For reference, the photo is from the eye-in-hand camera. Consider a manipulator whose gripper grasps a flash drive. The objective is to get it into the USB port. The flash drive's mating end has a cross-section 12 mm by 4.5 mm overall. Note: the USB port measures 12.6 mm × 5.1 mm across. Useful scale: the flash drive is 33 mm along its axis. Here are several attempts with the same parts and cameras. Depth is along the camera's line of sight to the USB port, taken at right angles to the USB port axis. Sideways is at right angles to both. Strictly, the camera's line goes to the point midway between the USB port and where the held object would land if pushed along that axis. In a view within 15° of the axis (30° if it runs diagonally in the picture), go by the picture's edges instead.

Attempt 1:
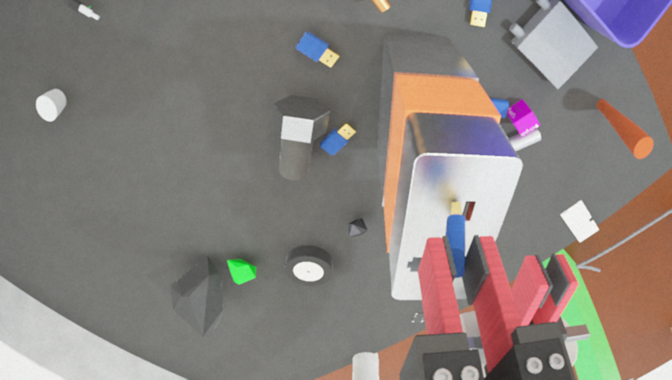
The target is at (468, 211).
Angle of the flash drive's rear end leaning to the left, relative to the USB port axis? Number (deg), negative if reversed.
10
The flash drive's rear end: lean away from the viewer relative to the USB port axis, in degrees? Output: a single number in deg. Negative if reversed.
-9
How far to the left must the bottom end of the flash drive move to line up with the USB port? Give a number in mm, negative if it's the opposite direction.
-5
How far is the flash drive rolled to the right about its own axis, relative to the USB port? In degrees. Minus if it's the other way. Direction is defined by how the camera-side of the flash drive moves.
-13
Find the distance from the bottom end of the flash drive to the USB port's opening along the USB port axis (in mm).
2 mm

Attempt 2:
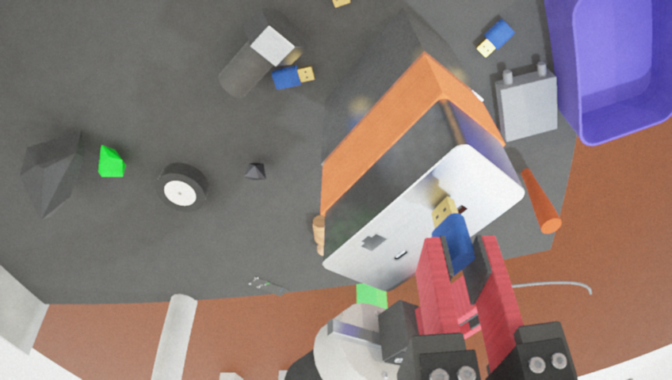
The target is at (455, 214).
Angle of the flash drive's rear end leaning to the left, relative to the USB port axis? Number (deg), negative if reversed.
0
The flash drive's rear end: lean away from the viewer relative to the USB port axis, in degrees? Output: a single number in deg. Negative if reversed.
-1
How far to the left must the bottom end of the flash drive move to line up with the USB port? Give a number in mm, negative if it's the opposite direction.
-5
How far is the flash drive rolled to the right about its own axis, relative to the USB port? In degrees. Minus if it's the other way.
-7
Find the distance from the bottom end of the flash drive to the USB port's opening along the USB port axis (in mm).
1 mm

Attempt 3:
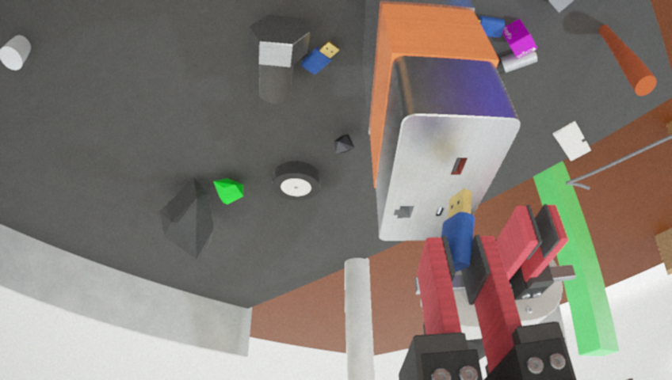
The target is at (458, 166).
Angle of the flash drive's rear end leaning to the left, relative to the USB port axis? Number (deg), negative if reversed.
15
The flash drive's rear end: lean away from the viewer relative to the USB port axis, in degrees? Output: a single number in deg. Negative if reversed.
1
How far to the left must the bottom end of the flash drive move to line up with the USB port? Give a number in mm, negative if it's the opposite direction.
-2
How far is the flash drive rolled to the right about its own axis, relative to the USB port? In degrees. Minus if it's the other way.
17
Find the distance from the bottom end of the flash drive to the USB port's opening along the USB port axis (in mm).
11 mm

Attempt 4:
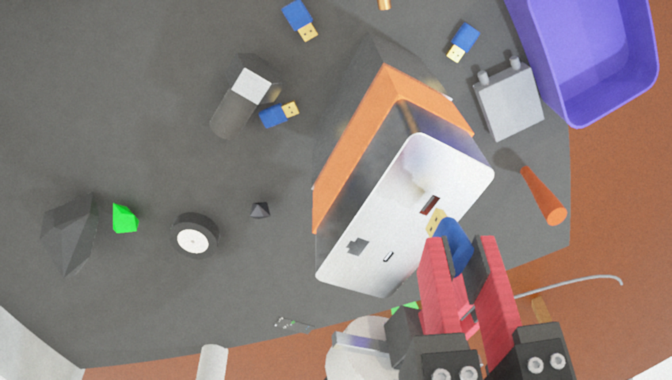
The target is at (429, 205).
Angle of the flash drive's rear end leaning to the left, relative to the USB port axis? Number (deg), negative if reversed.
-7
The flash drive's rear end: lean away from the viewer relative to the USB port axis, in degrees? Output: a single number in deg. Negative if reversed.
-8
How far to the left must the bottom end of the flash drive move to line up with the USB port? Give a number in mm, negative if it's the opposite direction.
0
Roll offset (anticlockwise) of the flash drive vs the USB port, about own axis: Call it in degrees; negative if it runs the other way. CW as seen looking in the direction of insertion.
6
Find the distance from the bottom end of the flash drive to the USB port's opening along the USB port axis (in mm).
10 mm

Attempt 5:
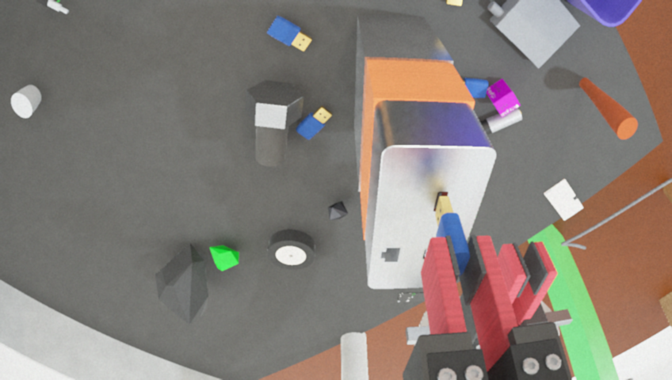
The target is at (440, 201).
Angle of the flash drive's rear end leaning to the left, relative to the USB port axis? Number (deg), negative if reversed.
0
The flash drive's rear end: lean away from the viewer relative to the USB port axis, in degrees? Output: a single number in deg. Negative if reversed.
0
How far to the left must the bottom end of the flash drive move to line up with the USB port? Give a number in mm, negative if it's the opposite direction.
0
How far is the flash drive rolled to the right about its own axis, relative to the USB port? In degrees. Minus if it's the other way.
0
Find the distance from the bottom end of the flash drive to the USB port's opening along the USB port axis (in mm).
2 mm

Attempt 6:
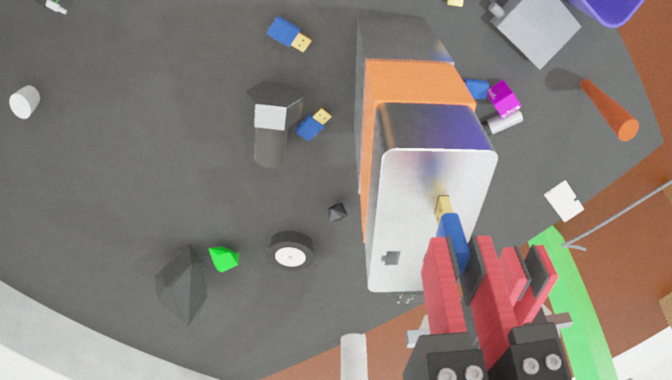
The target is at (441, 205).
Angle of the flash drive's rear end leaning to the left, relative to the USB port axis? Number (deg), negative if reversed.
0
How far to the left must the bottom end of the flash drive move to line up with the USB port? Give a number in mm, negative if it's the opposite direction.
0
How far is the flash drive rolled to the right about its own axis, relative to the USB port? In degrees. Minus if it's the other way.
0
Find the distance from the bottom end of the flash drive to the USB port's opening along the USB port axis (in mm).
0 mm

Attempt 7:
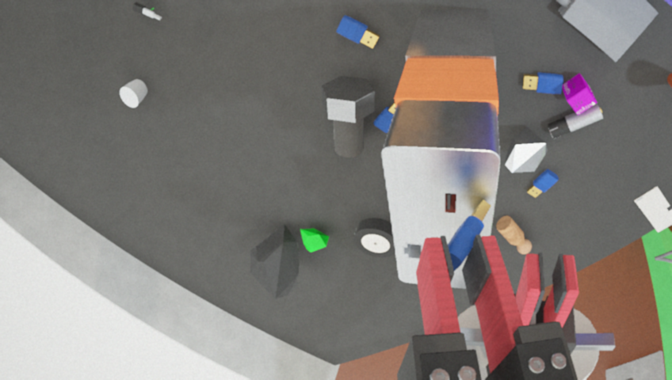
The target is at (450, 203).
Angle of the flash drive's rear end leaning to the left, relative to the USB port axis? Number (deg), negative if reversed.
22
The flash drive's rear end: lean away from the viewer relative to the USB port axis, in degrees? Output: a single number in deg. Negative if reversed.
1
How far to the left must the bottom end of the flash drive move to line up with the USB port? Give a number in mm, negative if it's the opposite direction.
14
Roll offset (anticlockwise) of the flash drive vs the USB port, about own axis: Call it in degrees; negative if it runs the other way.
-23
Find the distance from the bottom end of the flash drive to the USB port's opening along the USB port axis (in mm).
2 mm
